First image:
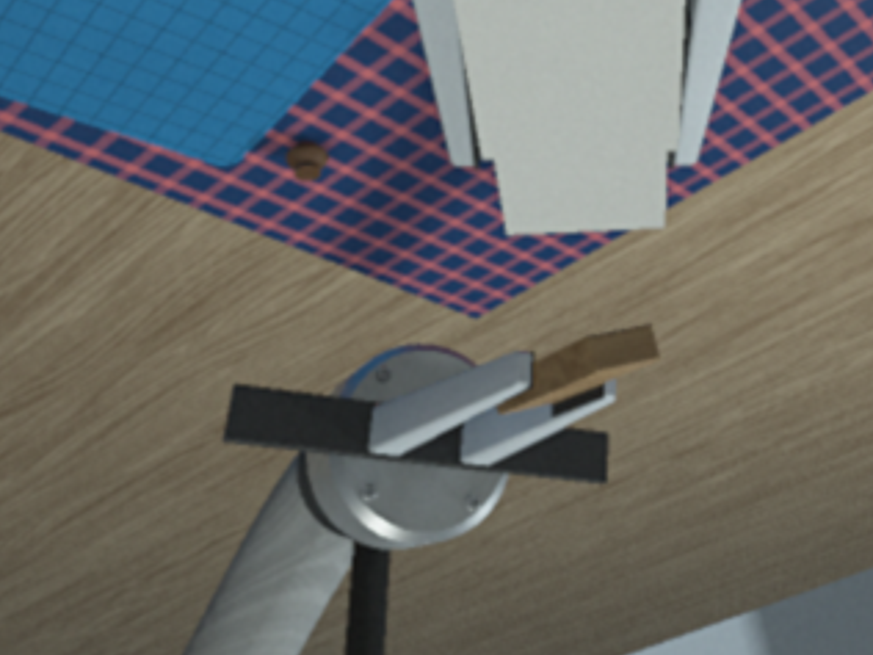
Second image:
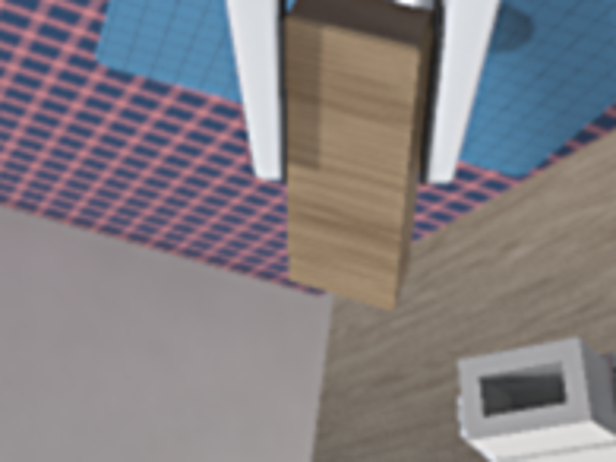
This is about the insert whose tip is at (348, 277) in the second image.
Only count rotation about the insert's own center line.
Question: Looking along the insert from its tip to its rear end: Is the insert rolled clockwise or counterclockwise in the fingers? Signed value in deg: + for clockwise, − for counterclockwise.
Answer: -18

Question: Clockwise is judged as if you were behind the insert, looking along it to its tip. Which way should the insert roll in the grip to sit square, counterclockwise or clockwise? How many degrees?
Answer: 18 degrees counterclockwise
